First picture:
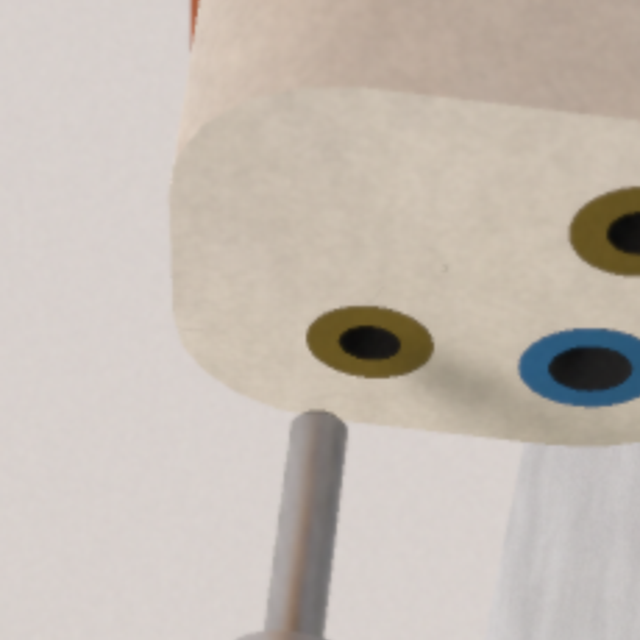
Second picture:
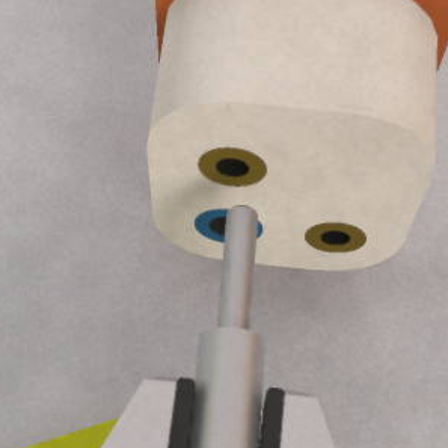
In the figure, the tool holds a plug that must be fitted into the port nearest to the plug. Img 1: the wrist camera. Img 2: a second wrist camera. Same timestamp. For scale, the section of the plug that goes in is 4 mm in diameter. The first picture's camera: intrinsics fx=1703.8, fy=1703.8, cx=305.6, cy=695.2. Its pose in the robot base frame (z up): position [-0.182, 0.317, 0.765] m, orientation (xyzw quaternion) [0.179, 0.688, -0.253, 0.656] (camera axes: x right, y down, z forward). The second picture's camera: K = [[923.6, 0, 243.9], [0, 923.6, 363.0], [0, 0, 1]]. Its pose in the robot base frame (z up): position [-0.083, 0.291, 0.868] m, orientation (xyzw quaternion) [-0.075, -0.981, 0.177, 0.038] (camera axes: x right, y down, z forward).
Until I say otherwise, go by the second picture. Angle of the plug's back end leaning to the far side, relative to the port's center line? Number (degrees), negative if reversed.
-1
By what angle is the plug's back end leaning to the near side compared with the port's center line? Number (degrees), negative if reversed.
1
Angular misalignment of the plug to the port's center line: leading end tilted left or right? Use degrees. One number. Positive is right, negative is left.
-1
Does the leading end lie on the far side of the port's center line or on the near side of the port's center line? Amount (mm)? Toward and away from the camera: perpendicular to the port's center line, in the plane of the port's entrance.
Near side, 2.9 mm
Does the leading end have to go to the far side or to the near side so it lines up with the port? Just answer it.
Far side
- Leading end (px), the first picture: (320,420)
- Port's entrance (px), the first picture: (369,342)
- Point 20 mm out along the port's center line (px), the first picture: (343,594)
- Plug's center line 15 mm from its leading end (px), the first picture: (296,615)
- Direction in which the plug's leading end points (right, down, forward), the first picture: [0.11, -0.92, 0.38]
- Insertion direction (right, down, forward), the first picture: [0.10, -0.93, 0.36]
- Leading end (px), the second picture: (242,210)
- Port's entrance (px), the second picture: (232,167)
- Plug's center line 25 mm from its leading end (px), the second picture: (227,395)
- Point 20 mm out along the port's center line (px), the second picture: (217,303)
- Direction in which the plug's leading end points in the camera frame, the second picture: [0.07, -0.93, 0.36]
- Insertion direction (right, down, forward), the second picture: [0.09, -0.93, 0.36]
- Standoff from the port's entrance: 8.0 mm
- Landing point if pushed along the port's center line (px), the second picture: (248,156)
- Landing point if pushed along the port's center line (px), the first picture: (331,322)
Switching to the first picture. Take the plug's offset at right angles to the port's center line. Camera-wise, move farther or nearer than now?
Farther
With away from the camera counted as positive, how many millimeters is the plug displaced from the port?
-2.0 mm
